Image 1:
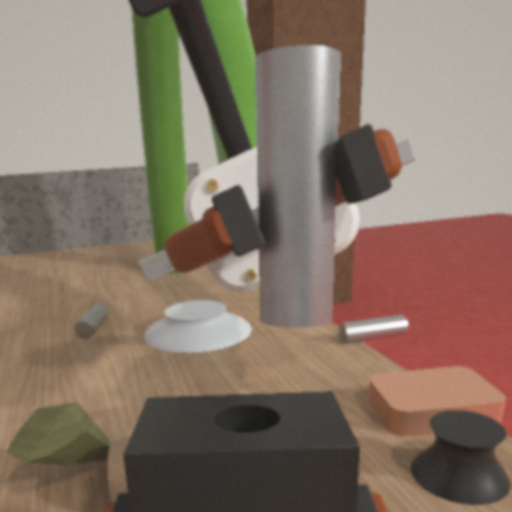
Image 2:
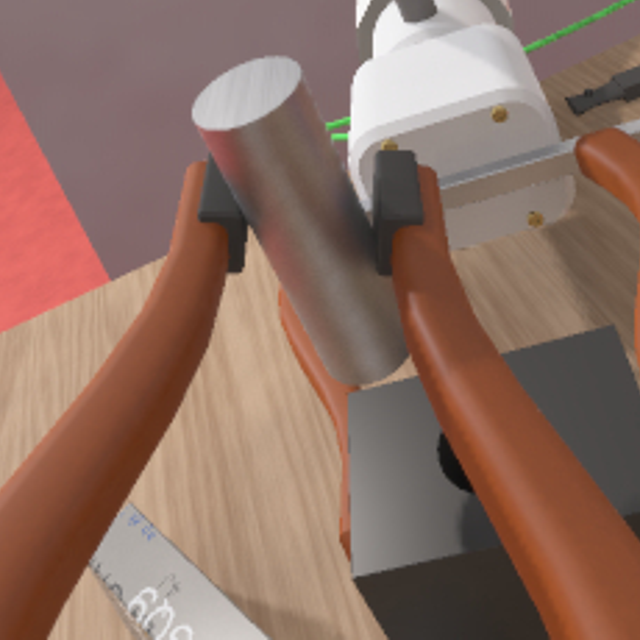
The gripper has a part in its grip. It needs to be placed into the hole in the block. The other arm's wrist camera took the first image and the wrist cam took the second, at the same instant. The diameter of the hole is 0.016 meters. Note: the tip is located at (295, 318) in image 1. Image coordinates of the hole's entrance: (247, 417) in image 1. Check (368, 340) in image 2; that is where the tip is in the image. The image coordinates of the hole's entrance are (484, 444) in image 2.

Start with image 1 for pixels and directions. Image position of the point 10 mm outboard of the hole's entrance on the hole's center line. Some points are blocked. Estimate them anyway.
(245, 378)
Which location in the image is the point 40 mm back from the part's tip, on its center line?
(297, 112)
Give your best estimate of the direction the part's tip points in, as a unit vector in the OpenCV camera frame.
[0.03, 0.94, 0.34]
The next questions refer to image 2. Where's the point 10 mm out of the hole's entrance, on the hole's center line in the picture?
(467, 404)
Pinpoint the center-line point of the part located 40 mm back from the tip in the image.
(272, 143)
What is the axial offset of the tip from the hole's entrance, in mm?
25 mm
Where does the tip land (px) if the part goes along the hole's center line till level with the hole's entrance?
(417, 440)
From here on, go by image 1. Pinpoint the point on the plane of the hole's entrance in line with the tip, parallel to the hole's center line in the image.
(295, 422)
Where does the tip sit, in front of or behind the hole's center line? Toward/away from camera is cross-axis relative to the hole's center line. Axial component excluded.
In front
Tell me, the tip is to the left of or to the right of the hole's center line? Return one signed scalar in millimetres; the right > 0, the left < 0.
11
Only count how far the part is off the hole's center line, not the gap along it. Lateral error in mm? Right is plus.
11 mm
